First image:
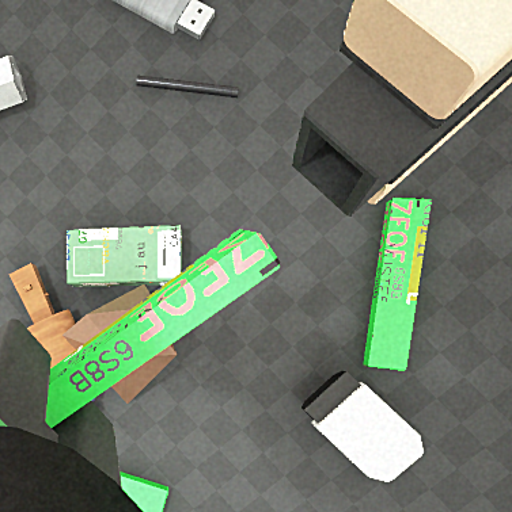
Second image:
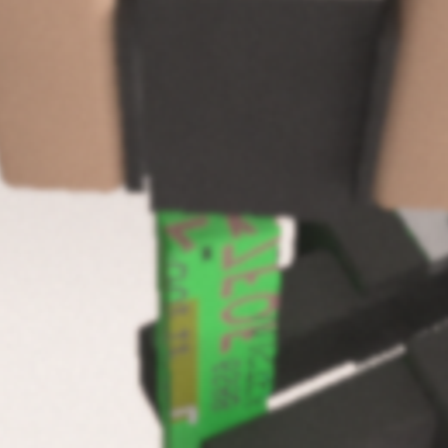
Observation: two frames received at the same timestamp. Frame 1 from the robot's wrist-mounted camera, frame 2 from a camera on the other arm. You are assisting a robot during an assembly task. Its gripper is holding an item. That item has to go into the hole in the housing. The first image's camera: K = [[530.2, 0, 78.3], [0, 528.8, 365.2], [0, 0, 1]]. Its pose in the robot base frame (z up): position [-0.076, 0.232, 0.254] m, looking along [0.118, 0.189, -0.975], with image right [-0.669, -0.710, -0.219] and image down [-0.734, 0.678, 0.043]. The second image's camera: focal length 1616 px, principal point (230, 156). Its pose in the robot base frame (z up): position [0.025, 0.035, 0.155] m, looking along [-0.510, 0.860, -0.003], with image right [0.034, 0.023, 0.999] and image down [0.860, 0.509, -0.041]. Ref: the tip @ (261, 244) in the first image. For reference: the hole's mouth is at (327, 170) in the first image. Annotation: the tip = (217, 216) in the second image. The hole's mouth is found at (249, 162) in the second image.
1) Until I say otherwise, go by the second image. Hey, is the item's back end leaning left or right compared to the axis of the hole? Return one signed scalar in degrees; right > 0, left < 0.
0
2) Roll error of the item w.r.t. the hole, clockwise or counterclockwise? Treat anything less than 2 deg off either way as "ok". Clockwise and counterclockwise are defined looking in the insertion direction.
Clockwise
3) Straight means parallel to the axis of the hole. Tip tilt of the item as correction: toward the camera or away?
As correction, the tip should be tilted 8° toward the camera.
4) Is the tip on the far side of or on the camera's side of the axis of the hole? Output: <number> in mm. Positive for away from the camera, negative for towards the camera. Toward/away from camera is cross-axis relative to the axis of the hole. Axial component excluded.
1.1
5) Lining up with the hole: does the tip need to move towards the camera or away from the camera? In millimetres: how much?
Towards, 1.1 mm
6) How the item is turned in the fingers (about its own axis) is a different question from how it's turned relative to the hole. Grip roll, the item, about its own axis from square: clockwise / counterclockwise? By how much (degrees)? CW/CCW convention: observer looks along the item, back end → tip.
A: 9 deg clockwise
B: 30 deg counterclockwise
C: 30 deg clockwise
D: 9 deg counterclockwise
D
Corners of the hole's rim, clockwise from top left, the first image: (310, 127), (363, 173), (342, 207), (299, 168)
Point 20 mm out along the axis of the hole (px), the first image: (235, 256)
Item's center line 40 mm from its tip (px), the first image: (86, 371)
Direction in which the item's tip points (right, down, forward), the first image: [0.78, -0.57, -0.25]
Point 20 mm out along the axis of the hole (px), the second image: (245, 243)
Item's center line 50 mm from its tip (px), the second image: (213, 416)
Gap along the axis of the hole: 15.1 mm
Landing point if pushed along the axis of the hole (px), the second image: (218, 153)
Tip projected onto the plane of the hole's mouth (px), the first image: (328, 181)
